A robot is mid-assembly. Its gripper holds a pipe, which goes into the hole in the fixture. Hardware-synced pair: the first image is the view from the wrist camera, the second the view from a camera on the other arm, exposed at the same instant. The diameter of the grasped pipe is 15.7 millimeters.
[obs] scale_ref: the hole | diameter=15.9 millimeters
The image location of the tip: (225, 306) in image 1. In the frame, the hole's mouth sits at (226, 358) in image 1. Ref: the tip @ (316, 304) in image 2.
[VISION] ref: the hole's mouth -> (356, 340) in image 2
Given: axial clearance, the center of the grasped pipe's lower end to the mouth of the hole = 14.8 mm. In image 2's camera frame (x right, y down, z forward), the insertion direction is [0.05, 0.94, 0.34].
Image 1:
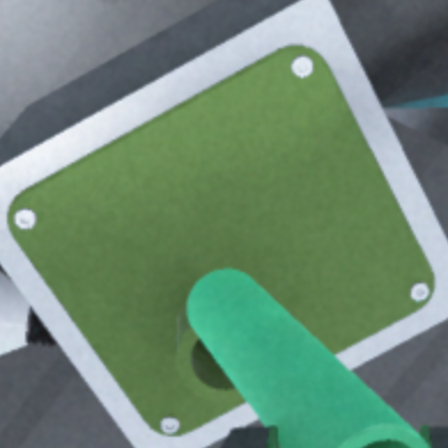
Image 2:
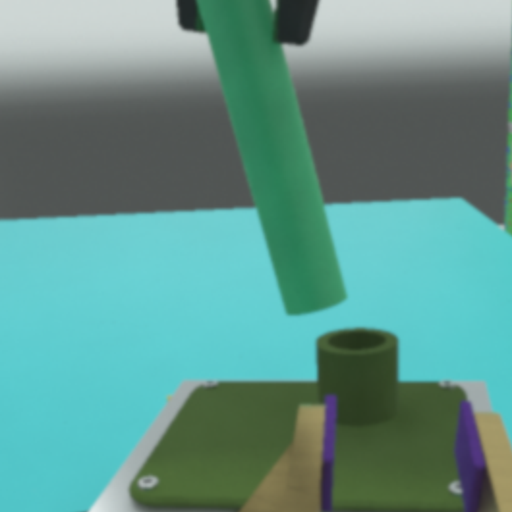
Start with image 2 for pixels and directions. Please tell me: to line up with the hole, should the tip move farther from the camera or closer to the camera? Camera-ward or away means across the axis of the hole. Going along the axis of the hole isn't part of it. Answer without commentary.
Farther
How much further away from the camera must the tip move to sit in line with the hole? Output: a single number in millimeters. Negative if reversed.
16
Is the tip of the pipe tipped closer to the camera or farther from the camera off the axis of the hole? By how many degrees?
Closer, 4°
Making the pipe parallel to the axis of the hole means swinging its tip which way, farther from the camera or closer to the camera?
Farther
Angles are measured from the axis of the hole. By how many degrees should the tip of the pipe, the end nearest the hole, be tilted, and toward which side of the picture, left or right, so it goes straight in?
12° to the left
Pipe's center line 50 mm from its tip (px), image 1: (304, 395)
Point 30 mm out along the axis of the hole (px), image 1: (232, 421)
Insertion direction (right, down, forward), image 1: [-0.15, -0.38, 0.91]
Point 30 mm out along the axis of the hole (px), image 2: (353, 229)
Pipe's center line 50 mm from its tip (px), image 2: (260, 97)
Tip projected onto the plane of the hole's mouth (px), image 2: (319, 361)
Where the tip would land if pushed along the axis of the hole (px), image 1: (222, 281)
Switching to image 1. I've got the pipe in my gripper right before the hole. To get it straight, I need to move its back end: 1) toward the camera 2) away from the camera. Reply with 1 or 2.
2
